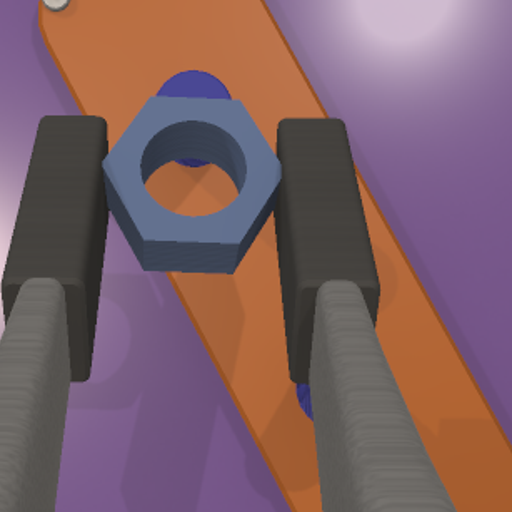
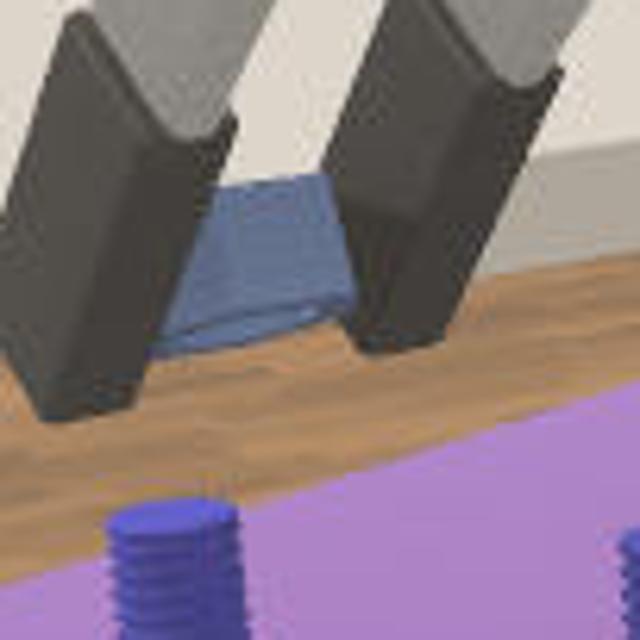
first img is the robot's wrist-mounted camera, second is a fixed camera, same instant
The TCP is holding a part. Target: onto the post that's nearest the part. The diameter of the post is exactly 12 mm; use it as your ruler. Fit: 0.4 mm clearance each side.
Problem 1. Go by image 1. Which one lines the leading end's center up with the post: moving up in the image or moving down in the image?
Up
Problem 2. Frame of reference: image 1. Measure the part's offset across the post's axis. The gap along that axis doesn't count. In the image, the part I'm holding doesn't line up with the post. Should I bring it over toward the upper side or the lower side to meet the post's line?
upper
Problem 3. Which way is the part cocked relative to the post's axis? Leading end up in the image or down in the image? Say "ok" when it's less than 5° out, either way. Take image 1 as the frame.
Down
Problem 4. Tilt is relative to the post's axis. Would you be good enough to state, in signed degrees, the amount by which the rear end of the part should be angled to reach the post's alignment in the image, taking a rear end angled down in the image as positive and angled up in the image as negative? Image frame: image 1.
+20°
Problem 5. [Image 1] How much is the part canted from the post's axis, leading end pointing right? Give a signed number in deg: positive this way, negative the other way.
-2
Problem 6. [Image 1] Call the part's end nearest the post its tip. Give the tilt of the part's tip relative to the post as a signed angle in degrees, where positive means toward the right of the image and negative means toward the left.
-2°
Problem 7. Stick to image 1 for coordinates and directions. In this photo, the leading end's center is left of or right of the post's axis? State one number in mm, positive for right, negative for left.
0
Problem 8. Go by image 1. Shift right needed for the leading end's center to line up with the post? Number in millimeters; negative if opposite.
0
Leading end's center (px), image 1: (190, 202)
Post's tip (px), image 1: (193, 108)
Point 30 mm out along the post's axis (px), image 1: (194, 65)
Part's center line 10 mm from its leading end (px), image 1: (193, 168)
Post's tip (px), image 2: (171, 513)
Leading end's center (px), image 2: (242, 329)
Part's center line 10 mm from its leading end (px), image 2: (214, 212)
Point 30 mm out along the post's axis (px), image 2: (137, 171)
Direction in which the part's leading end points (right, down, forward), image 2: [0.24, 0.96, -0.13]
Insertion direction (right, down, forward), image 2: [0.08, 0.98, 0.17]
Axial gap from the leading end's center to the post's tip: 18 mm
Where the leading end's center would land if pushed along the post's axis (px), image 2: (262, 542)
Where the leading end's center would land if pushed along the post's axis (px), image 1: (190, 212)
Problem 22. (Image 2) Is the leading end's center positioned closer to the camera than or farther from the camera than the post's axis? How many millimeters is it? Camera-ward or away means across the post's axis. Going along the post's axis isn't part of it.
13 mm closer
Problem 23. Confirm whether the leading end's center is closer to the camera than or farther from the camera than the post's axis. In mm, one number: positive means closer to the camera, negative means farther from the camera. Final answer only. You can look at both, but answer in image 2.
13
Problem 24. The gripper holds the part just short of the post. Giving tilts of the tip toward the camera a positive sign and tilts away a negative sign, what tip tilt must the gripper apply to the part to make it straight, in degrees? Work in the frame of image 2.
-18°
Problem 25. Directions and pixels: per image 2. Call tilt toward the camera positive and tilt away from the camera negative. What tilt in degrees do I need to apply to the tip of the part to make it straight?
-18°
